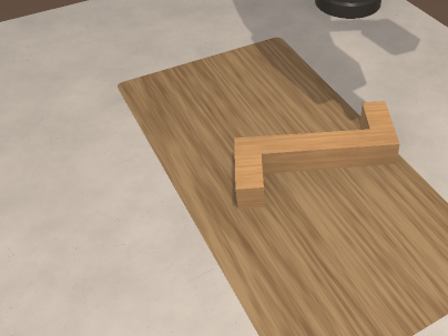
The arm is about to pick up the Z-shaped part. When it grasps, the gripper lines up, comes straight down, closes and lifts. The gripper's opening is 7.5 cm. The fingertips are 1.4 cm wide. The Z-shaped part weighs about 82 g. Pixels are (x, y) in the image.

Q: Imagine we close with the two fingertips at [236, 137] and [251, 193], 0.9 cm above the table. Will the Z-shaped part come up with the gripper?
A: No
